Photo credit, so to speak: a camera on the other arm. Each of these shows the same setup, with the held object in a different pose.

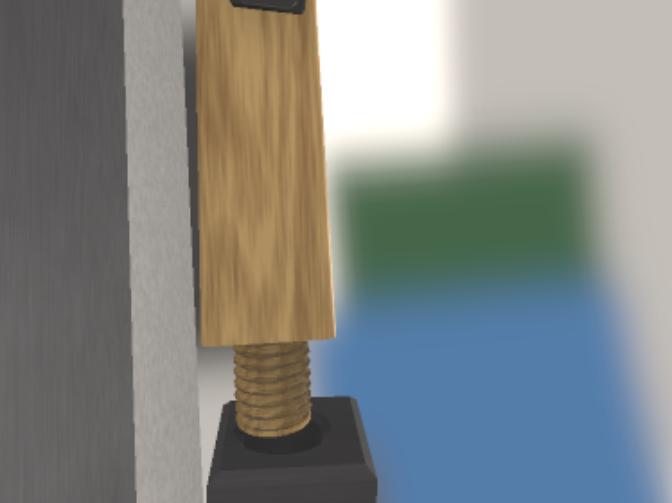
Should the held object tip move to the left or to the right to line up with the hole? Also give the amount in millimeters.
right, 1.8 mm

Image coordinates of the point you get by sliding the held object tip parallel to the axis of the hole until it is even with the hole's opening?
[274, 428]

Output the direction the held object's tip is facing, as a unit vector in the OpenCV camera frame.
[0.01, 0.99, 0.15]

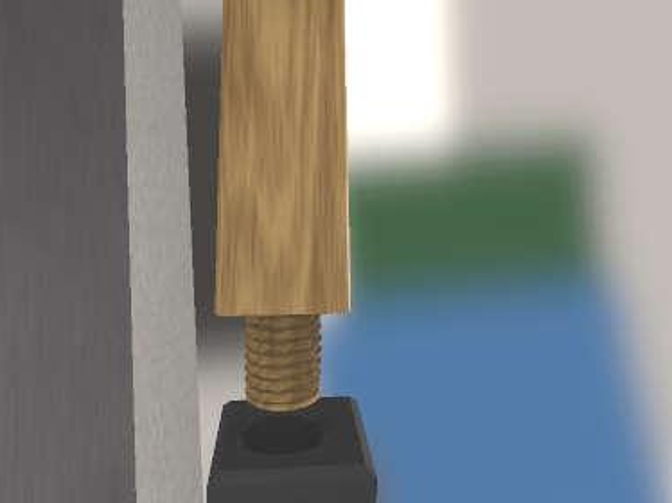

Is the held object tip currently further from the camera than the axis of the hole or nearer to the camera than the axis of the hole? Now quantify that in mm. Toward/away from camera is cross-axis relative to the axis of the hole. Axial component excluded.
0.0 mm

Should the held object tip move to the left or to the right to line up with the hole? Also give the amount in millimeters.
0.0 mm

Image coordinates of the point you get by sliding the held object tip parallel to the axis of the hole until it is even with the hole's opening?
[283, 428]

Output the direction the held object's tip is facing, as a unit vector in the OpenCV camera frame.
[-0.02, 0.99, 0.15]

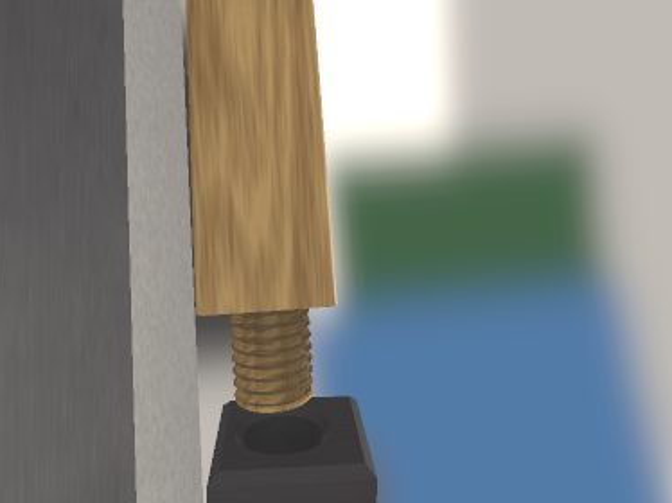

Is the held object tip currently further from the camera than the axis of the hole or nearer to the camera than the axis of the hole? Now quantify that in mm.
nearer, 4.3 mm

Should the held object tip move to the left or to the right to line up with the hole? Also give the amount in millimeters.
right, 1.7 mm

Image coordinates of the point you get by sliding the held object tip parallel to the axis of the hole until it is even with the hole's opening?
[274, 439]

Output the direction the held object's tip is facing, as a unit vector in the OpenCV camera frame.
[0.03, 0.99, 0.14]

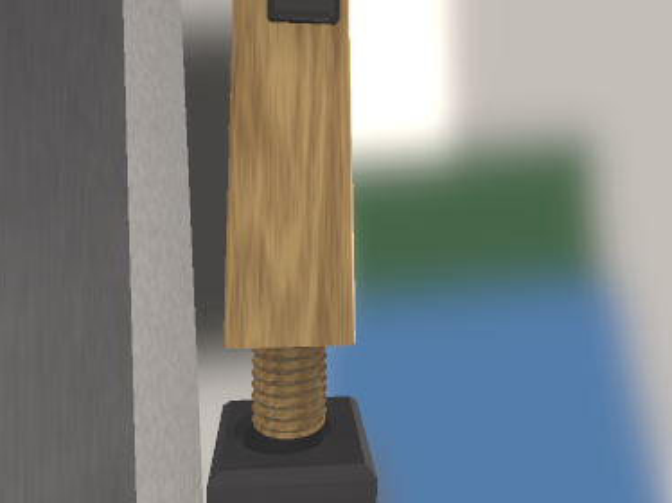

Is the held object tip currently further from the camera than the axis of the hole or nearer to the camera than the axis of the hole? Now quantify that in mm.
further, 2.0 mm

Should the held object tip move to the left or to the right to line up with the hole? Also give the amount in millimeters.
left, 1.3 mm

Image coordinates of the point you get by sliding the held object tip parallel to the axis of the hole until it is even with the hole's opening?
[289, 423]

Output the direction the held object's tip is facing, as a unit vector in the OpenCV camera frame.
[-0.02, 0.99, 0.15]

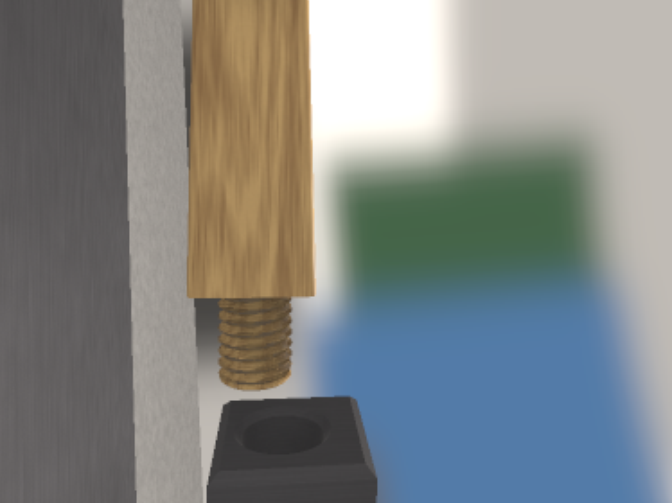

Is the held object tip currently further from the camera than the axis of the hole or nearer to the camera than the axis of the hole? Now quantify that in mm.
further, 7.5 mm

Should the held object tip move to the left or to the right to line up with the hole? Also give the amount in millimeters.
right, 5.8 mm

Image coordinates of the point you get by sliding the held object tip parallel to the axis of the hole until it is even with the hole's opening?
[255, 413]

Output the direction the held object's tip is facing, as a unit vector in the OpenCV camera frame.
[-0.02, 0.99, 0.15]

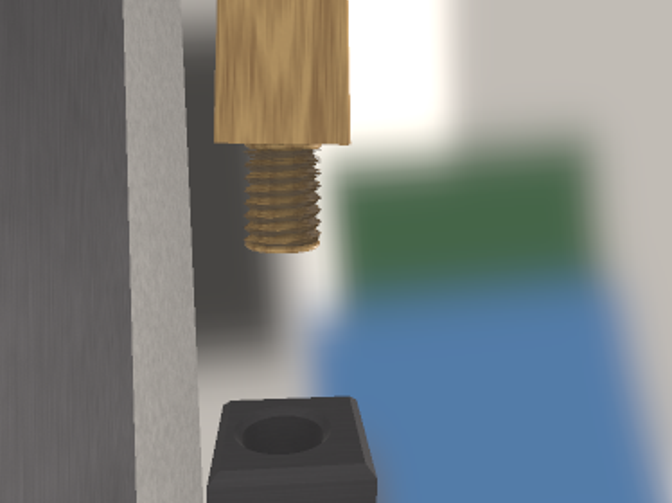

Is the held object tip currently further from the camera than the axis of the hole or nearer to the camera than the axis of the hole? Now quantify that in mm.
further, 3.4 mm

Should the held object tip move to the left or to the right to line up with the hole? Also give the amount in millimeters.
right, 0.2 mm

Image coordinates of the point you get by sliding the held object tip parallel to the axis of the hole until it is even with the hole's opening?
[282, 420]

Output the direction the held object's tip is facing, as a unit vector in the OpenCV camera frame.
[-0.02, 0.99, 0.15]

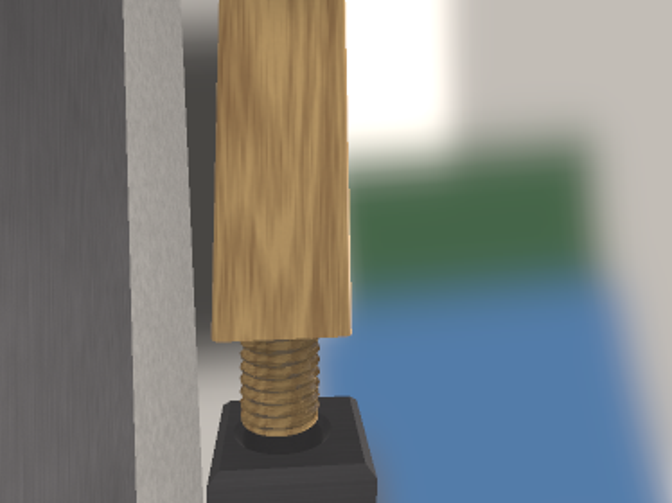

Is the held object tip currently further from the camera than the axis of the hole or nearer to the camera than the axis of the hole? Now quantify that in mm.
nearer, 4.3 mm

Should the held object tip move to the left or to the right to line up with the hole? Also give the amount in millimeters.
right, 0.6 mm

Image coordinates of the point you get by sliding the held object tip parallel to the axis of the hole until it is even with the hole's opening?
[280, 439]

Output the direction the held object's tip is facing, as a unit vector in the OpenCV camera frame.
[-0.02, 0.99, 0.16]

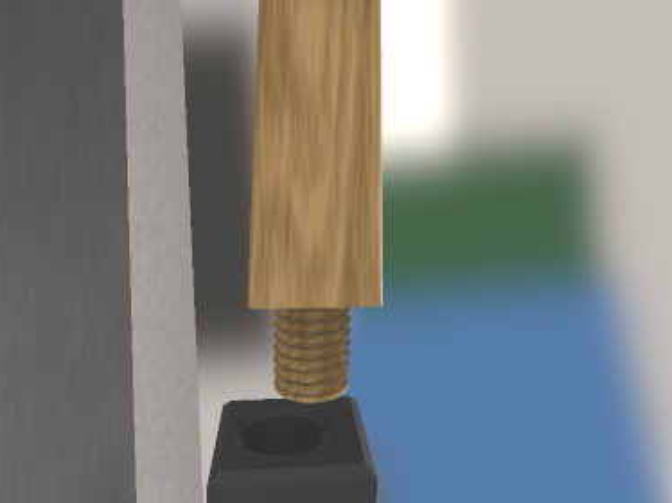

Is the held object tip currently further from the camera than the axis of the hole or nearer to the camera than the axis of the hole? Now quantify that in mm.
further, 0.2 mm

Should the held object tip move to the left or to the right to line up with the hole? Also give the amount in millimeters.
left, 5.9 mm

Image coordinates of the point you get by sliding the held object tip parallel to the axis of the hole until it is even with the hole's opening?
[311, 427]

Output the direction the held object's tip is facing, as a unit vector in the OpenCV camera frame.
[-0.03, 0.98, 0.17]
